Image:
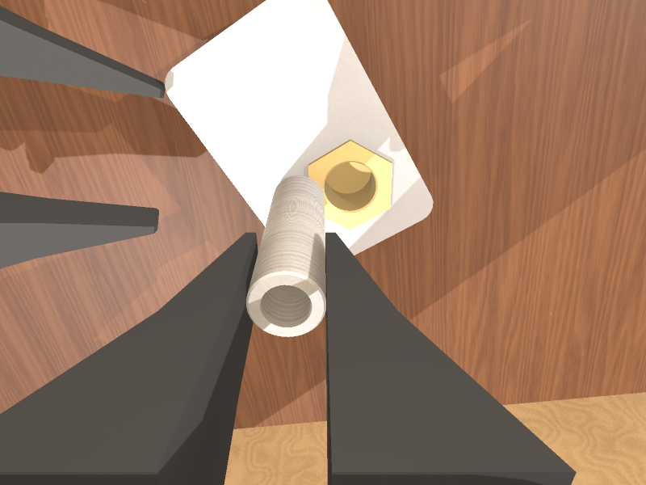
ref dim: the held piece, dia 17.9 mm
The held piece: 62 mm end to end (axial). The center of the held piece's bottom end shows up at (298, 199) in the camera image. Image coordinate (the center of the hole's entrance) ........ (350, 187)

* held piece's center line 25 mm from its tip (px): (294, 232)
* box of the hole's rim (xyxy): [324, 162, 376, 211]
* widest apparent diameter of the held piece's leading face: 51 px
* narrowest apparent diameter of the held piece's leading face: 47 px
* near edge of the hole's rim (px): (350, 162)
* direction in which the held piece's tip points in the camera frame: [0.00, -0.46, 0.89]
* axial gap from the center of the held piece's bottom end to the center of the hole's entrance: 2 mm
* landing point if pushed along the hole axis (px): (299, 197)
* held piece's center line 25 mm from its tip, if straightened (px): (294, 232)

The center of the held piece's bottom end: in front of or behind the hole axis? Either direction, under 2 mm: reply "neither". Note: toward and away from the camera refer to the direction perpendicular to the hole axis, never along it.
behind

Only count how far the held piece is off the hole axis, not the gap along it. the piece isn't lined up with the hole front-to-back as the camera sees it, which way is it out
back, away from the camera

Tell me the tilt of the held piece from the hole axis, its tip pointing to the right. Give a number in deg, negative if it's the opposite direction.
0
